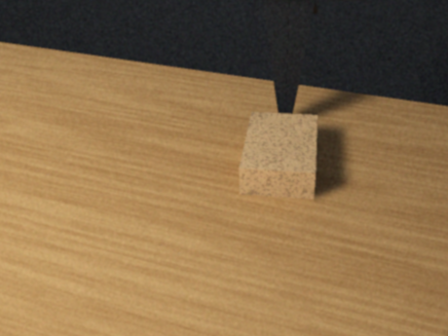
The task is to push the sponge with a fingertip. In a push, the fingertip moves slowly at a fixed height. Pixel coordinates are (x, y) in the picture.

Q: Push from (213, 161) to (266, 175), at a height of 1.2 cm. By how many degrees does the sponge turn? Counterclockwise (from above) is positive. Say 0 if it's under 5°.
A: 26
